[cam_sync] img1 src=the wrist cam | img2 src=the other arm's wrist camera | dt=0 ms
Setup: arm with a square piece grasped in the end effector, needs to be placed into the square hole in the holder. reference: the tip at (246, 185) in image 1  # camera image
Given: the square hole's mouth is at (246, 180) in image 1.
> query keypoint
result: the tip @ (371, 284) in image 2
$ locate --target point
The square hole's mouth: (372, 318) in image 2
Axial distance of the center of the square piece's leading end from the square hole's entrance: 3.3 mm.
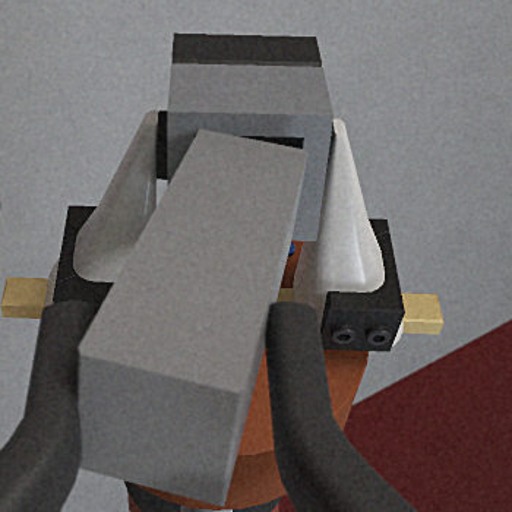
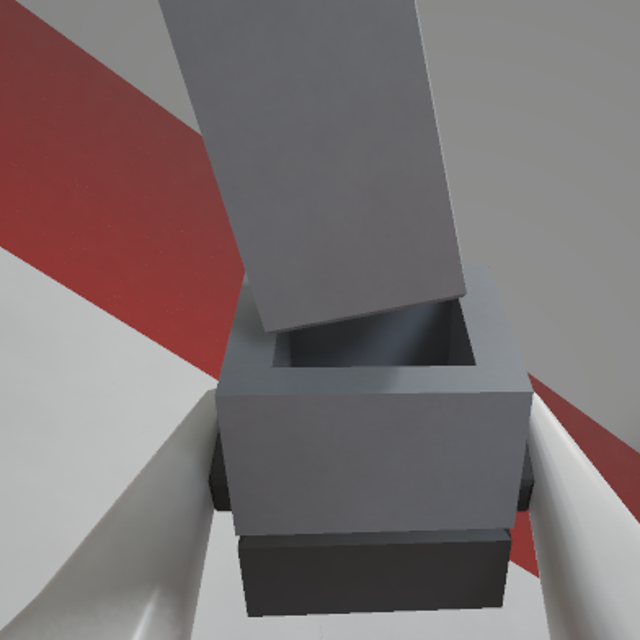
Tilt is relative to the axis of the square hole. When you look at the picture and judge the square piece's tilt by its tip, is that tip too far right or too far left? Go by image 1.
The tip is too far right.
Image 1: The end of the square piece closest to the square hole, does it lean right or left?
It leans right.
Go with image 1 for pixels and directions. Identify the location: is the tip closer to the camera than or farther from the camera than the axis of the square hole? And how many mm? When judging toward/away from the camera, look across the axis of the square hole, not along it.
closer, 1.2 mm
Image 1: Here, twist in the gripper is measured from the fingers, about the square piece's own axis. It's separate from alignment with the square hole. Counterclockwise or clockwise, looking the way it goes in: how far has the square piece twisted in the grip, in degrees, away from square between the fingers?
clockwise, 5 degrees
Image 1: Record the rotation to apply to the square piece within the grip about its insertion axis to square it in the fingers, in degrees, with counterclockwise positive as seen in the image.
+5°
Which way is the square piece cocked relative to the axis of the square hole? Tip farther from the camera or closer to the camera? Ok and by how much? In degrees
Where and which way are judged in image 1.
farther, 9°
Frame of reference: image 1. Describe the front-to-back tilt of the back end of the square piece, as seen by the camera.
Leaning toward the camera
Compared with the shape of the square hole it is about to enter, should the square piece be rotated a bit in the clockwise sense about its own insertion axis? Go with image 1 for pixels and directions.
No
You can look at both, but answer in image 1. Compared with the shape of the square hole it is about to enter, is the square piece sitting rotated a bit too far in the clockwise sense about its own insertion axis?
Yes
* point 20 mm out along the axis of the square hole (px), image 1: (250, 252)
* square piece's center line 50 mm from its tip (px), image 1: (176, 369)
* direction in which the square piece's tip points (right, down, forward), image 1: [0.22, -0.45, 0.87]
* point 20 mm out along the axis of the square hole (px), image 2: (372, 121)
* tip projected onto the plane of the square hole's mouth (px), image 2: (371, 313)
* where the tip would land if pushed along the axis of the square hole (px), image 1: (246, 174)
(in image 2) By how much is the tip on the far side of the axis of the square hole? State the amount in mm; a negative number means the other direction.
1.2
